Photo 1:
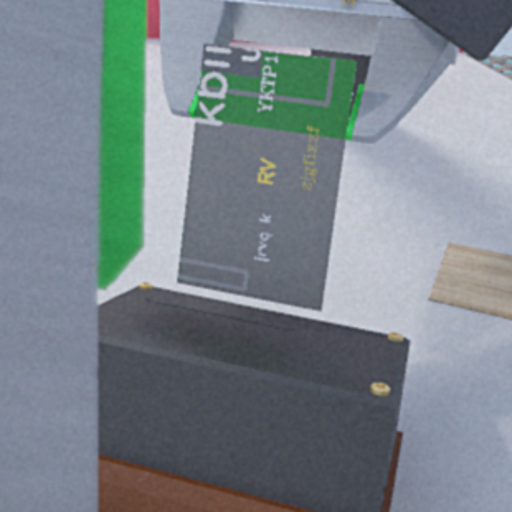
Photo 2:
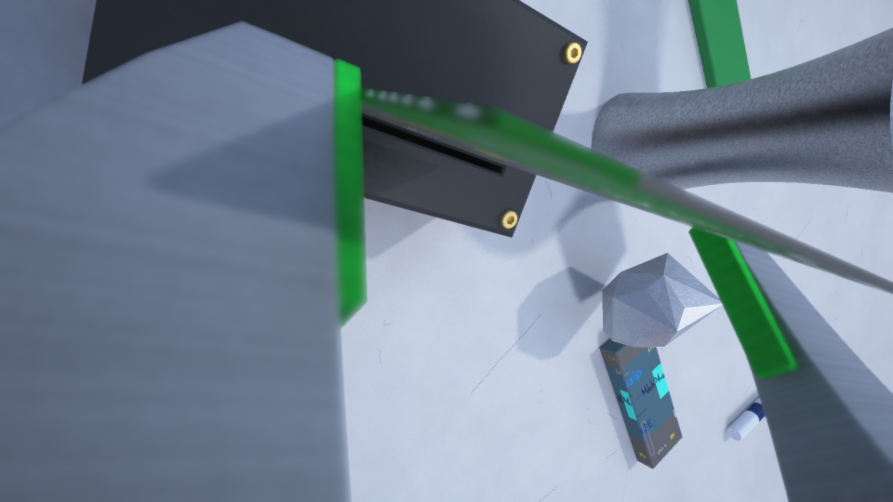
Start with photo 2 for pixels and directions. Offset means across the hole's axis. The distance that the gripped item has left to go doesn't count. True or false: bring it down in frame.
True
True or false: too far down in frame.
False
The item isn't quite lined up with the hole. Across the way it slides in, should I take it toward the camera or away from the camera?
away
